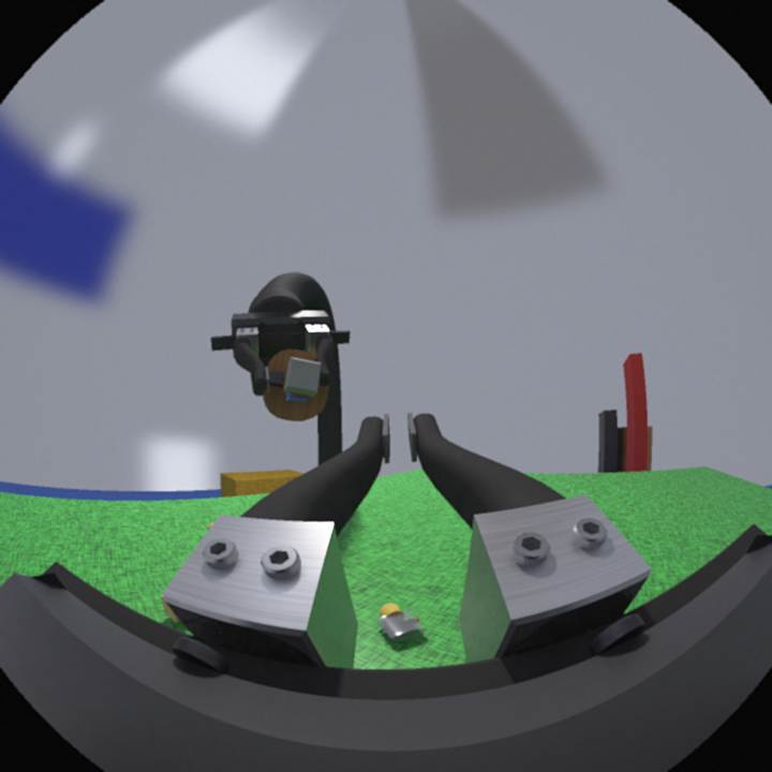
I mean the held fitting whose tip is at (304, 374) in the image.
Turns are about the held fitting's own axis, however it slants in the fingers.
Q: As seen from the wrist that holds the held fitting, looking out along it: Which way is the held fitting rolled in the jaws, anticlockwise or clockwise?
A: Anticlockwise
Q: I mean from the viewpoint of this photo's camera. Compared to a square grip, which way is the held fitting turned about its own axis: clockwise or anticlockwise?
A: Clockwise
